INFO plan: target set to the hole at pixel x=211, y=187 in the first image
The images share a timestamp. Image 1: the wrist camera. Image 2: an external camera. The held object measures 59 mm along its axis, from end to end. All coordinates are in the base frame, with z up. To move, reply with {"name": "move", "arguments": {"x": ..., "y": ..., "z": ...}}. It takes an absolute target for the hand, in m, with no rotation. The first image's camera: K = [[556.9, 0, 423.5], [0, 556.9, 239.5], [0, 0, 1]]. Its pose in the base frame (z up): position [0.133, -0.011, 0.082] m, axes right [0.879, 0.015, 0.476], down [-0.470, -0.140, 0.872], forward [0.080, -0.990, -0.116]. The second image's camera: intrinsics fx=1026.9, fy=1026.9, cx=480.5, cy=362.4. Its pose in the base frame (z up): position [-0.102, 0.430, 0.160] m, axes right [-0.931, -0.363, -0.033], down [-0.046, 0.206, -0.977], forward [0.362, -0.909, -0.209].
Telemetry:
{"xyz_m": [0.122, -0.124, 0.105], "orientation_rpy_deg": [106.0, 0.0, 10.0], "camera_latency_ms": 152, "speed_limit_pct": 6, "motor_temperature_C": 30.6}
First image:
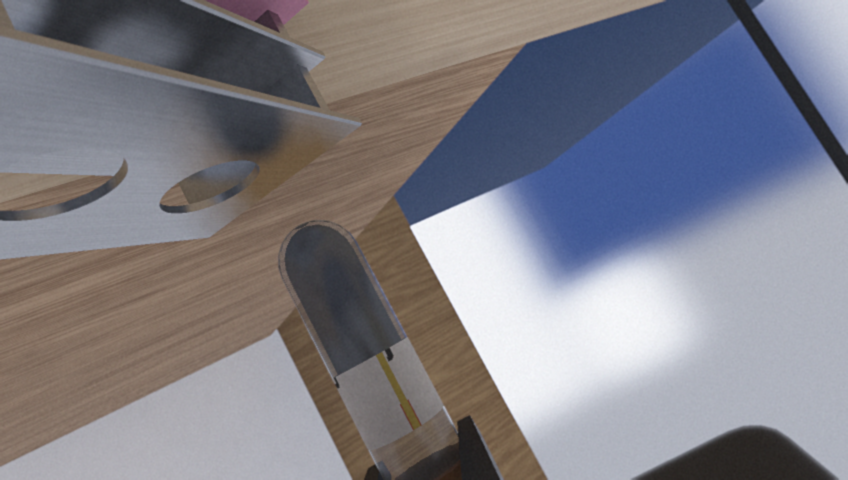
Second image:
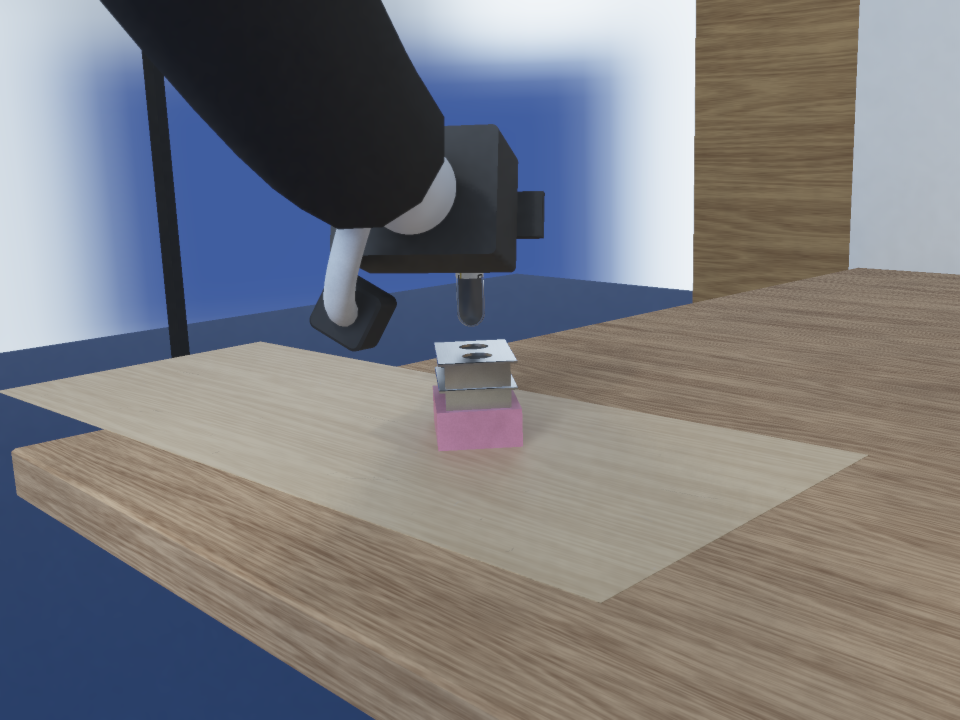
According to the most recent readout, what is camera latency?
152 ms
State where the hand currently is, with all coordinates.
[0.122, -0.124, 0.105]
